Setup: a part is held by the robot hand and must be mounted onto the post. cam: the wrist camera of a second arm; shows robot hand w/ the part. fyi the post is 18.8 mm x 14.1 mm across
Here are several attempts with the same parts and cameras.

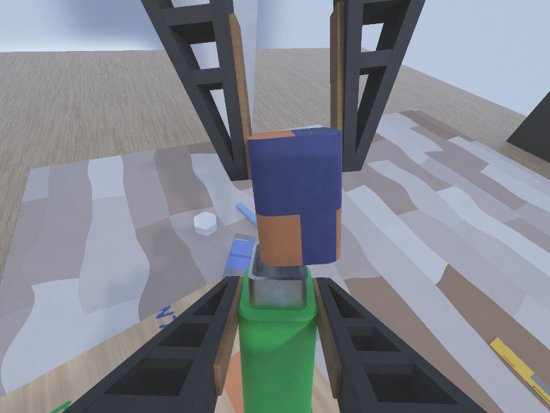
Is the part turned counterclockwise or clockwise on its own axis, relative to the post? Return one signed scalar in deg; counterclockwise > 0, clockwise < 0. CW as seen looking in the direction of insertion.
0
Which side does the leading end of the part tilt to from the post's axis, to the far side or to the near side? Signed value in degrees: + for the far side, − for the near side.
1
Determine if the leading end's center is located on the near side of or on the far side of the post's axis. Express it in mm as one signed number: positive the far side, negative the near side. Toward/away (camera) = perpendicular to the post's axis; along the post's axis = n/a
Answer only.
0.5
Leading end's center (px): (297, 240)
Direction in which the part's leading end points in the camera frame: [0.09, 0.94, 0.34]

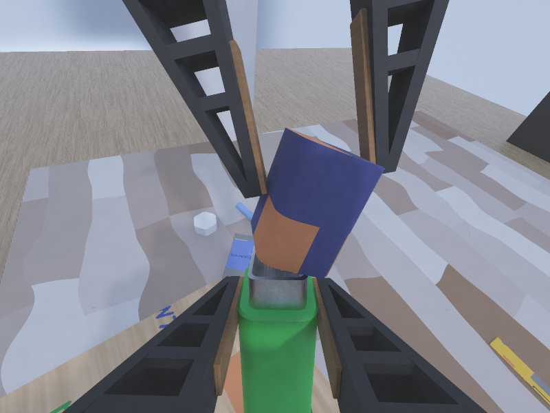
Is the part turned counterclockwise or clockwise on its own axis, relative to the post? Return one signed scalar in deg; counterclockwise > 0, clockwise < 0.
11
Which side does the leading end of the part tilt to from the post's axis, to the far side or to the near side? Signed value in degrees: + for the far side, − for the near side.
1
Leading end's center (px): (285, 245)
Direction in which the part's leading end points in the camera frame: [-0.34, 0.88, 0.34]

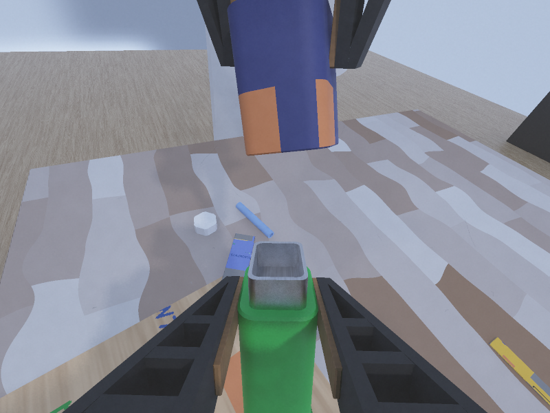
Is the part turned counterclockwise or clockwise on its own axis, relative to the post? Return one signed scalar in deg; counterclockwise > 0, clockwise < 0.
-19
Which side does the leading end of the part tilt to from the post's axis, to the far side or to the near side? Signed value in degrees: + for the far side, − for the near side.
-4
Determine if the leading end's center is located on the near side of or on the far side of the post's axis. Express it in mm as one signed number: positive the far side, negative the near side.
2.9
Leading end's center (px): (295, 149)
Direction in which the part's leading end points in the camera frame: [0.11, 0.96, 0.25]

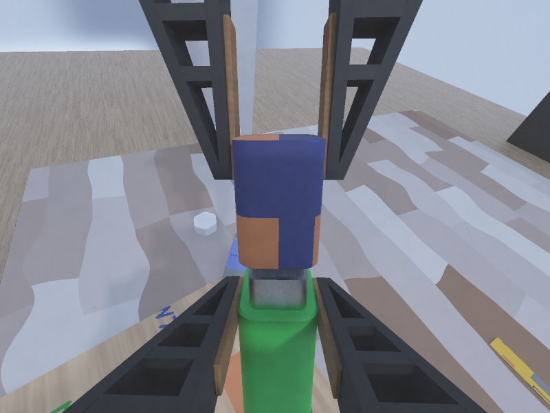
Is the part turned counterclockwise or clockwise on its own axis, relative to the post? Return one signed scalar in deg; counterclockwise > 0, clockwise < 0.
0
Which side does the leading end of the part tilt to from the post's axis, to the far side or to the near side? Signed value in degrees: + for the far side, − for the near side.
0
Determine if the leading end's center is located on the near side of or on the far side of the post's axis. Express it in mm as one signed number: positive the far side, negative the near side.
0.0
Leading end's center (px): (278, 244)
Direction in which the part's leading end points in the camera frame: [0.00, 0.94, 0.33]

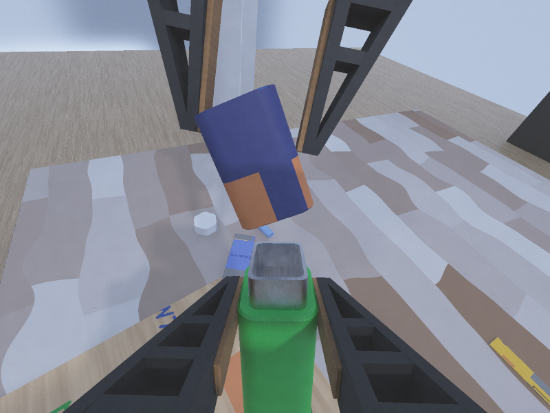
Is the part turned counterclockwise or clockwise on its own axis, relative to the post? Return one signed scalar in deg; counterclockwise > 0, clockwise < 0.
-1
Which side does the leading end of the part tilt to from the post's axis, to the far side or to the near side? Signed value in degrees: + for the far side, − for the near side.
-1
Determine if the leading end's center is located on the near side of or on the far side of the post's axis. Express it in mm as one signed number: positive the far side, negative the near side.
5.6
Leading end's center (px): (278, 206)
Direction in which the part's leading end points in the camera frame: [0.35, 0.89, 0.28]

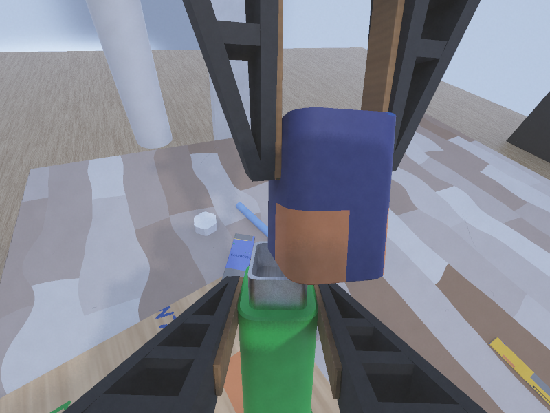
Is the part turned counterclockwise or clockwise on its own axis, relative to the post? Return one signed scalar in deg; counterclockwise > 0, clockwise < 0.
13
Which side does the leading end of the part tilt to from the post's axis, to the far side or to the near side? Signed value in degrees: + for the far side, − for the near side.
-12
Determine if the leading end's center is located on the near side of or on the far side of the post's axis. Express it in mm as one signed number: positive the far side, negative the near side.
-11.1
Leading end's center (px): (317, 259)
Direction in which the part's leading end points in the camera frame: [-0.01, 0.99, 0.13]

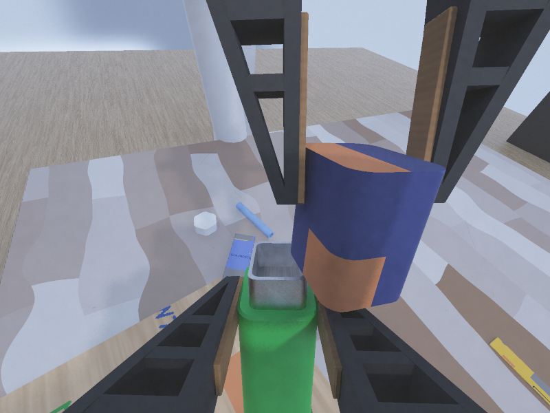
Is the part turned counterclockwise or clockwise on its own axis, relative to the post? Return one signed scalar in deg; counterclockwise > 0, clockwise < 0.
17
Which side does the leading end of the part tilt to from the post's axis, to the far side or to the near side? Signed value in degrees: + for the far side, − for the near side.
4
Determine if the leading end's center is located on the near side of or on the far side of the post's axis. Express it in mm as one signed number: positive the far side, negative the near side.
-5.4
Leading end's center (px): (339, 270)
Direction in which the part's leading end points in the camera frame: [-0.06, 0.91, 0.41]

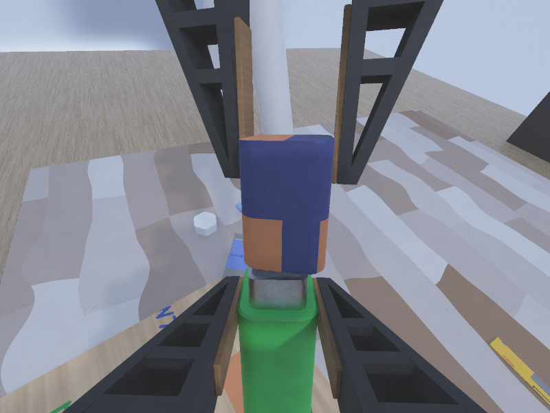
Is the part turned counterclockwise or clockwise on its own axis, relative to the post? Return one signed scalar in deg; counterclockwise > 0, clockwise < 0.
-9
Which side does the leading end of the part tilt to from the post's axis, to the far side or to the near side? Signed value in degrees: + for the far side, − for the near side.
0
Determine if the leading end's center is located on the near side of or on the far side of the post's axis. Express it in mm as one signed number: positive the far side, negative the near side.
-1.1
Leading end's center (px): (287, 246)
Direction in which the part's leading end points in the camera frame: [0.00, 0.94, 0.33]
